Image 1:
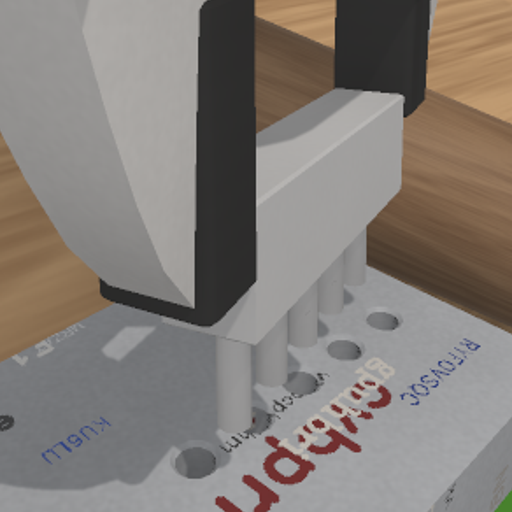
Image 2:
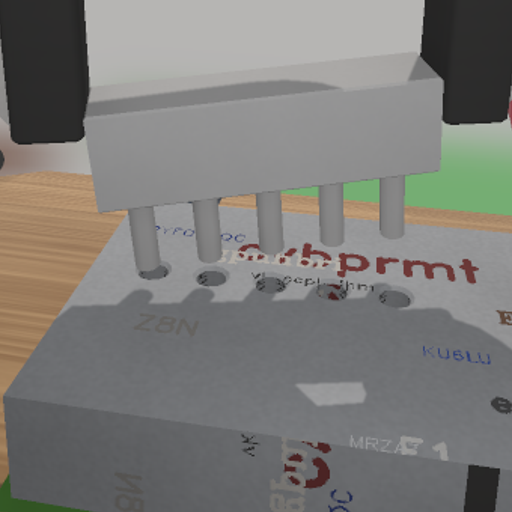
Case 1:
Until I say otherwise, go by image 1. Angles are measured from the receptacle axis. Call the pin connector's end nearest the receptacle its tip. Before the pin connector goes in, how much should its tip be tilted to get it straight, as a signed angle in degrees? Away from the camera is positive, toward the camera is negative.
+7°
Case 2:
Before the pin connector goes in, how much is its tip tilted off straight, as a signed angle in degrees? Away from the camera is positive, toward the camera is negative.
-7°
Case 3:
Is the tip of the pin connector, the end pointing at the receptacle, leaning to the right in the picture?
Yes
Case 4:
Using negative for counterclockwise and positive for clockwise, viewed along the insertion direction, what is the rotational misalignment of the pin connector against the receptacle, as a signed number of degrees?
-16°
